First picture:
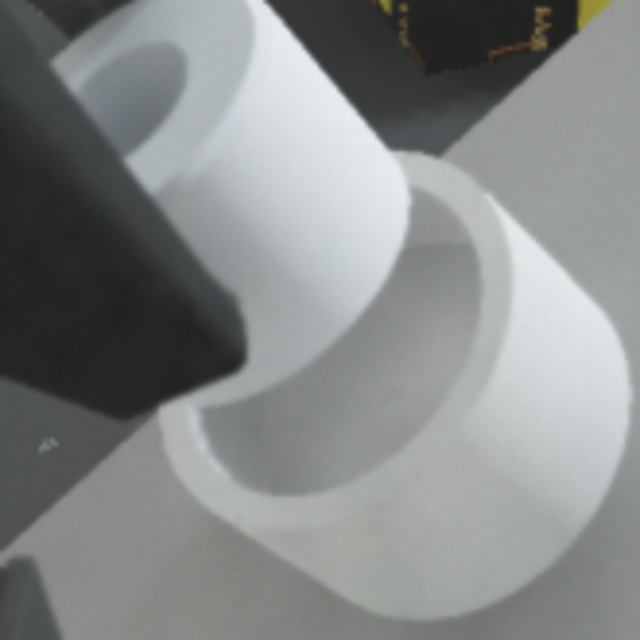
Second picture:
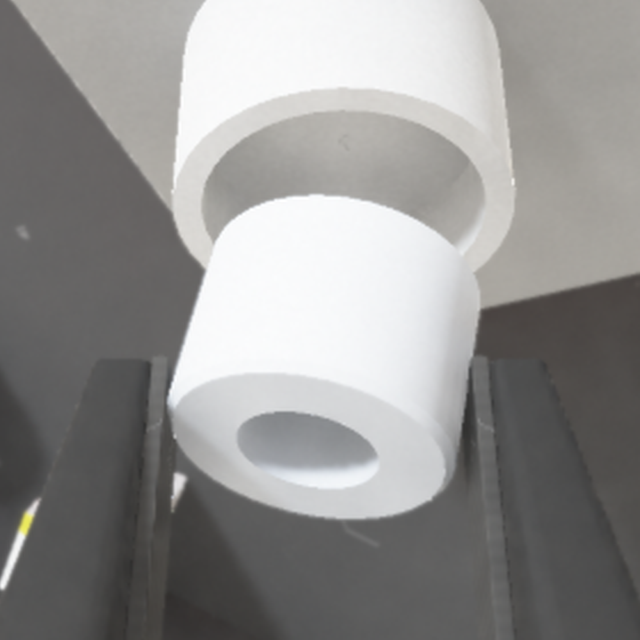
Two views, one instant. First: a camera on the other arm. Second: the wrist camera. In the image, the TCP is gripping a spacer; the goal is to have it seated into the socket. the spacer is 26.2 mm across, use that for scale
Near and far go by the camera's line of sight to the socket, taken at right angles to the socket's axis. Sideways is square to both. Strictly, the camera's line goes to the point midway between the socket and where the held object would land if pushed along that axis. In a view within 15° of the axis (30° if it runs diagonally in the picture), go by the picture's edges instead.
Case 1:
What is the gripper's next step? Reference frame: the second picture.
Swing the spacer's tail end 11.0° to the right, pivoting on its leading end. Shift the spacer 1.0 mm further from the camera. Then guide it straight in.

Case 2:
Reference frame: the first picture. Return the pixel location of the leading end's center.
(266, 269)

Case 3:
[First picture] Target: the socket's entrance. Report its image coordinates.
(329, 335)

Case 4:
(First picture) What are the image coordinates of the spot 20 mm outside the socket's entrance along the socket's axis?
(180, 213)

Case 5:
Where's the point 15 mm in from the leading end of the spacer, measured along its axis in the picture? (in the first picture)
(145, 141)

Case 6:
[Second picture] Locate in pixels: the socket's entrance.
(343, 213)

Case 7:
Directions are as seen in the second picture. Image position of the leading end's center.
(344, 288)

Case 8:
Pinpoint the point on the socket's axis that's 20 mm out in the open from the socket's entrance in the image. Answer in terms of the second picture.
(345, 377)

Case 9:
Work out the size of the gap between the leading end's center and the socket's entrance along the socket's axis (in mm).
10.4 mm

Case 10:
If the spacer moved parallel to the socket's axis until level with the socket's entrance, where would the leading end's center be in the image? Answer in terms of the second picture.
(343, 206)

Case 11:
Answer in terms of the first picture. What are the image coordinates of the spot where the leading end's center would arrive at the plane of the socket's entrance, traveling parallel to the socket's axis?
(340, 330)
